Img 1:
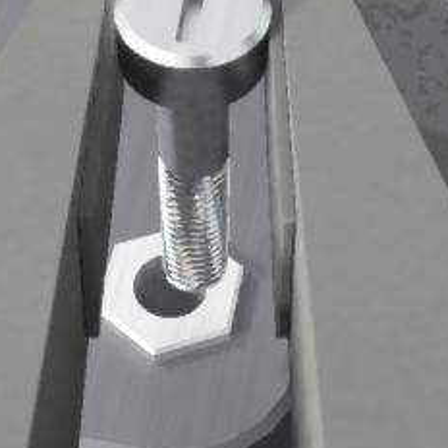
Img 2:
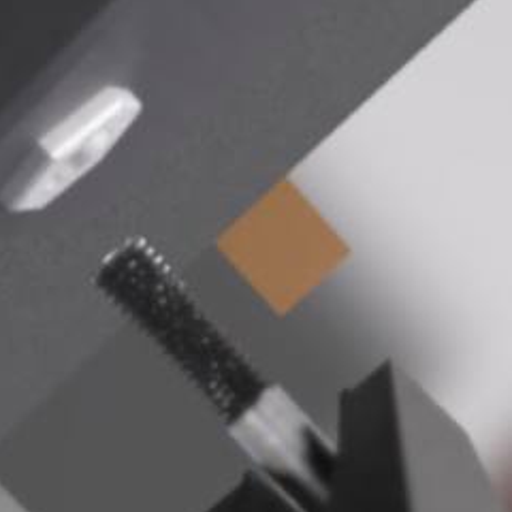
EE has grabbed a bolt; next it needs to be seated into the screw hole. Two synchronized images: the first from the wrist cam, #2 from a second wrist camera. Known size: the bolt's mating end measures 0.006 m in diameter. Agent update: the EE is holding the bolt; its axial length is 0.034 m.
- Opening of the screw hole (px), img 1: [170, 285]
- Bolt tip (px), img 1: [195, 266]
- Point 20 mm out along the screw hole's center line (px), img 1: [166, 157]
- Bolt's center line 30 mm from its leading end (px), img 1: [193, 42]
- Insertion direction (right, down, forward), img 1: [-0.02, 0.66, 0.75]
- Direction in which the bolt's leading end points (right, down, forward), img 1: [-0.02, 0.66, 0.75]
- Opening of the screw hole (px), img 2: [79, 159]
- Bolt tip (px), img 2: [113, 256]
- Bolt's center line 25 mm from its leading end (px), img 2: [313, 474]
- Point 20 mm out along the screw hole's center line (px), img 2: [241, 337]
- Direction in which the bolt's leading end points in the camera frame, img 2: [-0.66, -0.73, -0.18]
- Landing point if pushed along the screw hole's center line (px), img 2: [46, 184]
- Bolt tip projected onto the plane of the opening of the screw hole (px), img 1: [195, 312]
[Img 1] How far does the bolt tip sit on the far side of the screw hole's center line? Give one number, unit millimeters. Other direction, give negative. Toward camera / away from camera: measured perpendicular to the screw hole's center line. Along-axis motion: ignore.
-3.0
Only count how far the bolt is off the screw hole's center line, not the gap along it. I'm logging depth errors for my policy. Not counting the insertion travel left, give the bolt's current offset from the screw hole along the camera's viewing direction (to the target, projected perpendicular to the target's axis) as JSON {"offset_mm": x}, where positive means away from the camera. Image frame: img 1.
{"offset_mm": -3.0}
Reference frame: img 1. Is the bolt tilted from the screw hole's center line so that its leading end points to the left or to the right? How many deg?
0°
